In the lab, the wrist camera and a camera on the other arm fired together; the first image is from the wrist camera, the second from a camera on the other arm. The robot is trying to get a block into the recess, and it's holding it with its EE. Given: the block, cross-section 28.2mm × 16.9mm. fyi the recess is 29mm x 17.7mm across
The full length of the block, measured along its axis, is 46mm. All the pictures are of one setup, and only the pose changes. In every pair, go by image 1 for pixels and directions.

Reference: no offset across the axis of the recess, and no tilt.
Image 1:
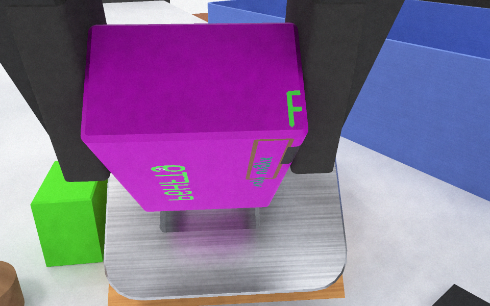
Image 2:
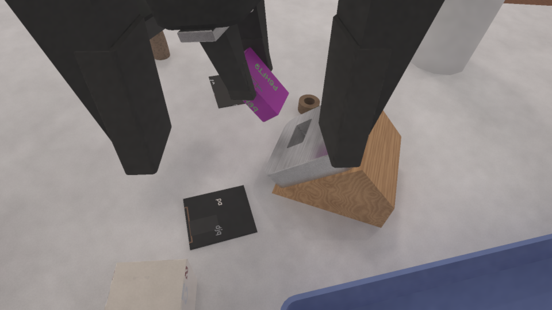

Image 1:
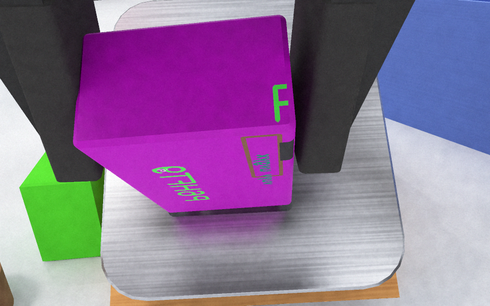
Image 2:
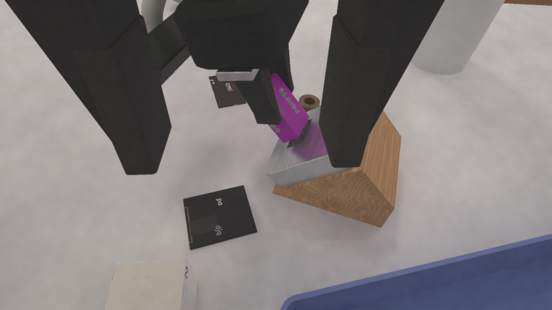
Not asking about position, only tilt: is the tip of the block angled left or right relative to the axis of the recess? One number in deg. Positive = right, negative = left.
+5

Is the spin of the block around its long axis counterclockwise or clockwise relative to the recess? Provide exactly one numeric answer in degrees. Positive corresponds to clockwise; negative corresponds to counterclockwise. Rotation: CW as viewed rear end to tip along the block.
0

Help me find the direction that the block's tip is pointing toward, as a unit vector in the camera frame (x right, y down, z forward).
[0.09, 0.31, 0.95]

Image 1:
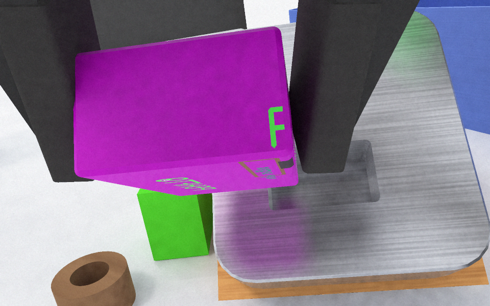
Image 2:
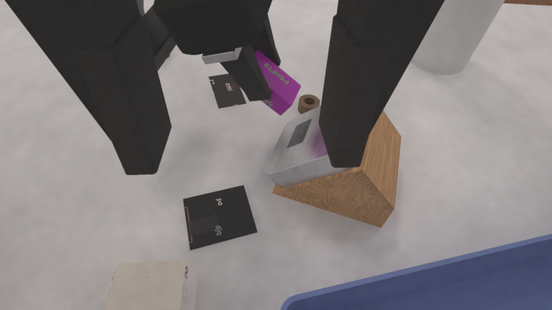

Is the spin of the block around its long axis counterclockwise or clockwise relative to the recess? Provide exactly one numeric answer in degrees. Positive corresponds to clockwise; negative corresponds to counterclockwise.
0

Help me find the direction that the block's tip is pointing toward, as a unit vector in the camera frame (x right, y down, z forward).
[0.14, 0.15, 0.98]

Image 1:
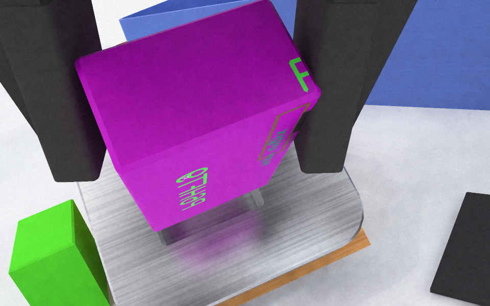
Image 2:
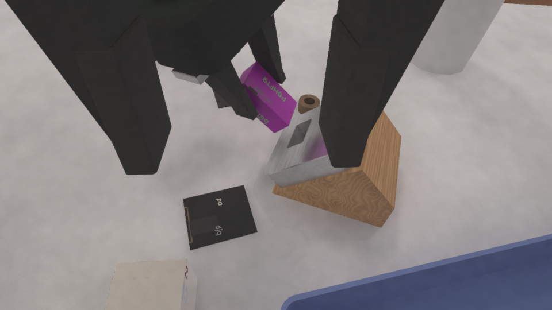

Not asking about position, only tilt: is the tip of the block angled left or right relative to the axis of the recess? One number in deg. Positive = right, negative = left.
-4

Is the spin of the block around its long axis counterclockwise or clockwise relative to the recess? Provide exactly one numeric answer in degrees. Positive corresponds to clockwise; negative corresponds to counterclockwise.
-2

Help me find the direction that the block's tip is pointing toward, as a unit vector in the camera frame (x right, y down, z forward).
[-0.11, 0.32, 0.94]
